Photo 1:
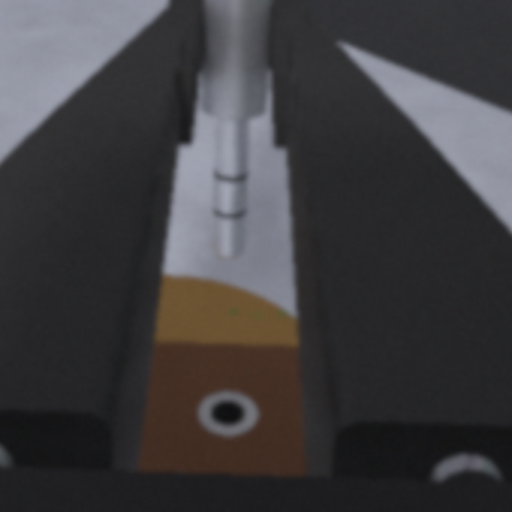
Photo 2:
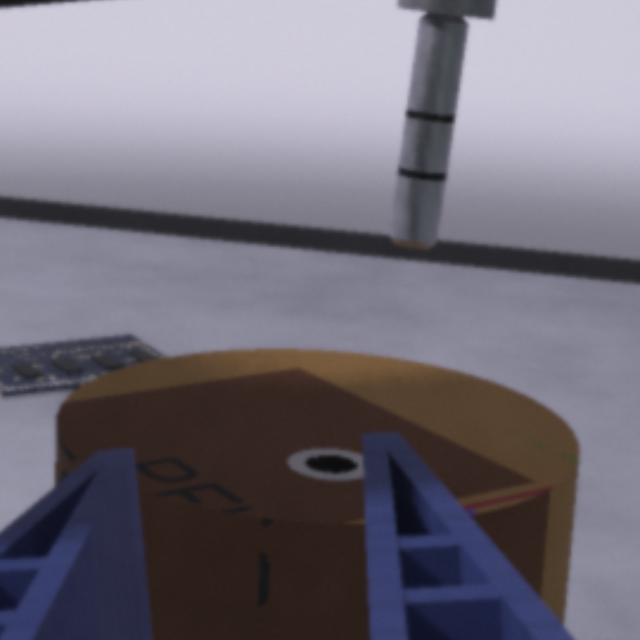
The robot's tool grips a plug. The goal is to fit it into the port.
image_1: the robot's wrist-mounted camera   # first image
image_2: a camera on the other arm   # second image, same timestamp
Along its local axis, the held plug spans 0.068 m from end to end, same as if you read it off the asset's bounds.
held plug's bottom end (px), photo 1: (228, 253)
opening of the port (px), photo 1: (228, 413)
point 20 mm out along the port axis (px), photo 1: (231, 326)
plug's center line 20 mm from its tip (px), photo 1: (231, 157)
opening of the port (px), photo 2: (331, 464)
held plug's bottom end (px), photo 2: (412, 245)
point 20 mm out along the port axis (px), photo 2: (339, 314)
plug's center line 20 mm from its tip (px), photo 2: (433, 92)
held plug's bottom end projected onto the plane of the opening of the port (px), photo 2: (398, 448)
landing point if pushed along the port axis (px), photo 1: (224, 370)
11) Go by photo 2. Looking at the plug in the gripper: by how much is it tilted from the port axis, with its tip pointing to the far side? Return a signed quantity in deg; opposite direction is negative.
-3
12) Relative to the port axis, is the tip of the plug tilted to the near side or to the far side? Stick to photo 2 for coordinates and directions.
near side
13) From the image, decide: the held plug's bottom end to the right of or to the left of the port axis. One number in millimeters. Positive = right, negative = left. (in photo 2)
+8.7
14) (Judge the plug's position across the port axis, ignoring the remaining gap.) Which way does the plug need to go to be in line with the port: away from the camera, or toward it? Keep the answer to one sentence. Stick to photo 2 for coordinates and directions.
It needs to go toward the camera.
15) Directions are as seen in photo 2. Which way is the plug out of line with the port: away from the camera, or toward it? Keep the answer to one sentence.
It is out of line away from the camera.
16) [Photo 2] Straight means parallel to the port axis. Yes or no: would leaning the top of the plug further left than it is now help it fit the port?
yes
